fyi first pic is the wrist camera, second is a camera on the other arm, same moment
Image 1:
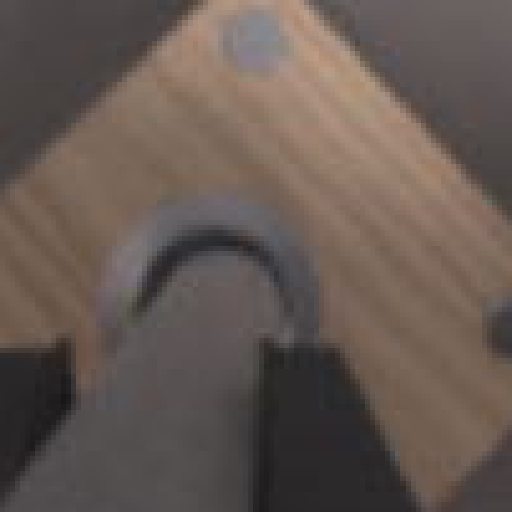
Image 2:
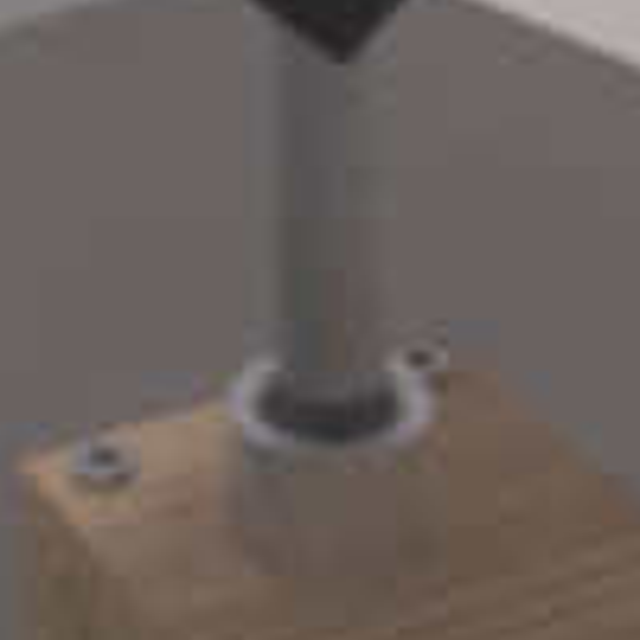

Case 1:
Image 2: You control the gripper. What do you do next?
Shift the gripped part 1.0 mm towards the camera. Then guide it straight in.
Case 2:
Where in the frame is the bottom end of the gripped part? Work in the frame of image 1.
(221, 314)
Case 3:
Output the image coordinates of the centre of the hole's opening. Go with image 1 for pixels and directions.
(209, 311)
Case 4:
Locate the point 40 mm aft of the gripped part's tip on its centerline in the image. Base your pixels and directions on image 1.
(150, 480)
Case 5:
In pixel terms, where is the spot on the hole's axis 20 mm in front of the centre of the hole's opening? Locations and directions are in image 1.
(182, 370)
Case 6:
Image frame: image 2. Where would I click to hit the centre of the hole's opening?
(329, 399)
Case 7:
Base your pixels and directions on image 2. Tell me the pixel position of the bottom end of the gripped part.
(331, 373)
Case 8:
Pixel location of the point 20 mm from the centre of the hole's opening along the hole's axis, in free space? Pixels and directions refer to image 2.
(326, 168)
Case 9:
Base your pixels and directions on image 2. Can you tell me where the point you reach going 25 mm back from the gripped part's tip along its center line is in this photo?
(327, 84)
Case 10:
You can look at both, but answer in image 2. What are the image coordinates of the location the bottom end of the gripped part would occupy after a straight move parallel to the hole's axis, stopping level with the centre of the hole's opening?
(331, 393)
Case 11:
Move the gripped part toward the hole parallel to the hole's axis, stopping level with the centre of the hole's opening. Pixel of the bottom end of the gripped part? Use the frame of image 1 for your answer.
(223, 310)
